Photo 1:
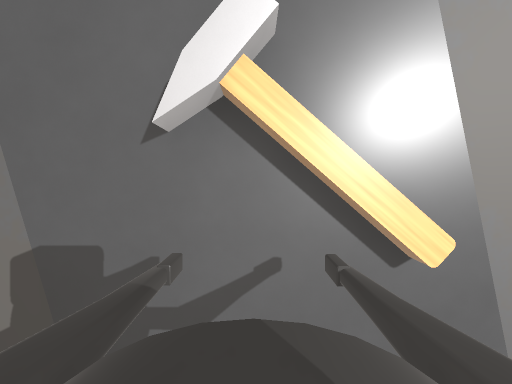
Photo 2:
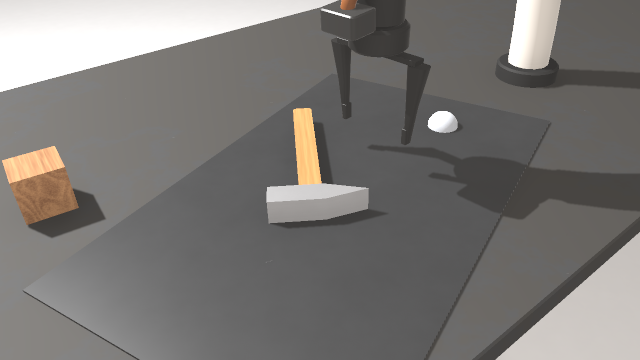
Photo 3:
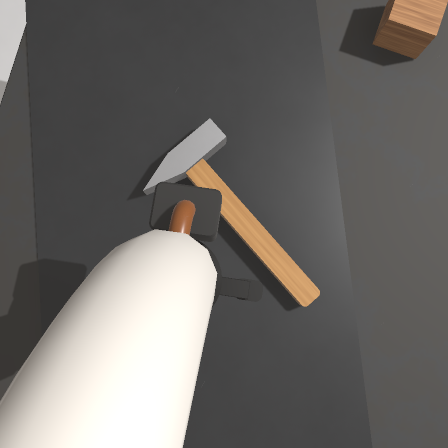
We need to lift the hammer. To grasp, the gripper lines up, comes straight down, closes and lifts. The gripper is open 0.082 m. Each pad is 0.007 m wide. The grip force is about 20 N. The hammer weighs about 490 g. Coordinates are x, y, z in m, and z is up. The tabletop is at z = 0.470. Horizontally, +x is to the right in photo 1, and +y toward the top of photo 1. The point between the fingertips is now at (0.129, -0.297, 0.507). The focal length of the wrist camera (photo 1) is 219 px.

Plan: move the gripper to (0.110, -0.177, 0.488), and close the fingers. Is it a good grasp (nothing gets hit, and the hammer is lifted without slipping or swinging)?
Yes.

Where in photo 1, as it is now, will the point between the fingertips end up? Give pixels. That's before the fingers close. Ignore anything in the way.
(224, 65)
